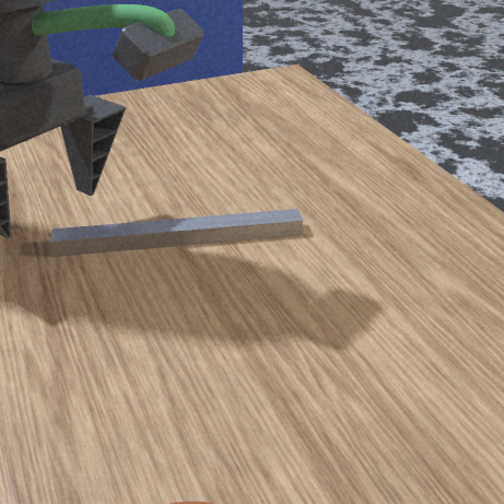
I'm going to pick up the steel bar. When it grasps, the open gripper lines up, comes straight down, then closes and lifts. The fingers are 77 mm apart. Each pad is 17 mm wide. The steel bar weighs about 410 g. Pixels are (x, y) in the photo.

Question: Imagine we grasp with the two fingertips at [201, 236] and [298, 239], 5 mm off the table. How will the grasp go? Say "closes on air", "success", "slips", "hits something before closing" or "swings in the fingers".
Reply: hits something before closing
